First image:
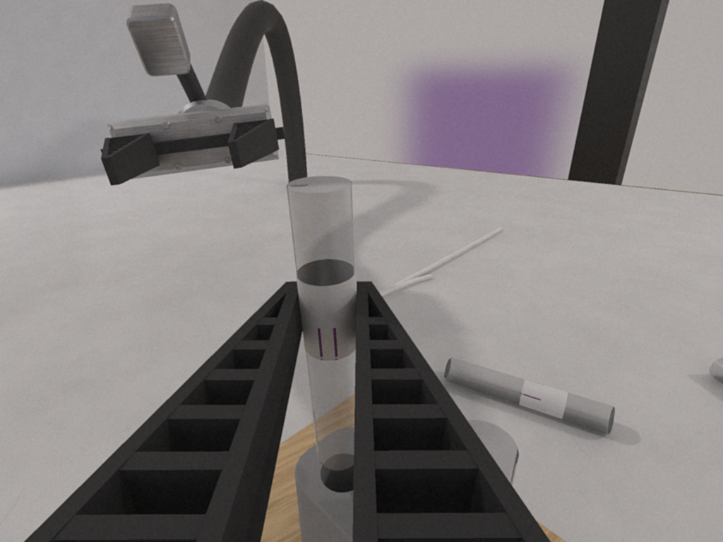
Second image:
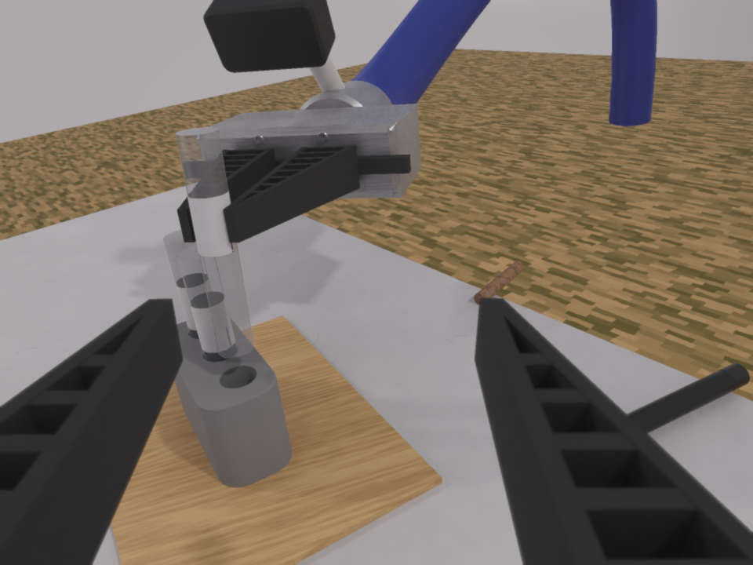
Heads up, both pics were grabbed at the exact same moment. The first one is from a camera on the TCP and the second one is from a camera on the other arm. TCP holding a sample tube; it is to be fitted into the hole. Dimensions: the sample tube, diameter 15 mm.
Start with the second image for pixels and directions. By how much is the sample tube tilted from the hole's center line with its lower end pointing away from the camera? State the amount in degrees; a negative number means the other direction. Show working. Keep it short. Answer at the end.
If it were straight, the sample tube would be seen about 59° from end-on
It's seen about 61° from end-on
Its top leans 61 - 59 = 2° further from the camera, so its lower end points nearer to the camera
Final answer: -2
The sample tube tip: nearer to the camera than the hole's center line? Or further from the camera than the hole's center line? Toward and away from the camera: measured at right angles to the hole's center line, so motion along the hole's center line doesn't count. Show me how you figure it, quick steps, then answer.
The second image: lower end at [236, 350], hole at [238, 376]
The first image: lower end at [339, 452], hole at [343, 471]
Let g be the gap along the axis, d the offset away from the second image's camera, and s the offset to the right in the second image
s ≈ 1.9 mm
In the second image it looks 10.8 mm out along the axis: 0.83 g + 0.56 d = 10.8
In the first image it looks 6.0 mm out along the axis: 0.63 g - 0.68 d - 0.37 s = 6.0
Solving: g = 12.1 mm, d = 1.4 mm
Final answer: Further
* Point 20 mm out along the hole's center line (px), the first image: [341, 429]
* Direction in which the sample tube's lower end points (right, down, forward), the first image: [0.02, 0.89, 0.46]
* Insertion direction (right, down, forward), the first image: [0.01, 0.92, 0.40]
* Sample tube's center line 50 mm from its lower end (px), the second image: [216, 238]
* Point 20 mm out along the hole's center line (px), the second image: [228, 337]
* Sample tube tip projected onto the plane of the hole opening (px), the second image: [242, 373]
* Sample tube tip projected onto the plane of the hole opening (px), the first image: [340, 477]
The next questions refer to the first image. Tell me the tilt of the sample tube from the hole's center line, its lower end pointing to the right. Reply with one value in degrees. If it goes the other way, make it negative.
1
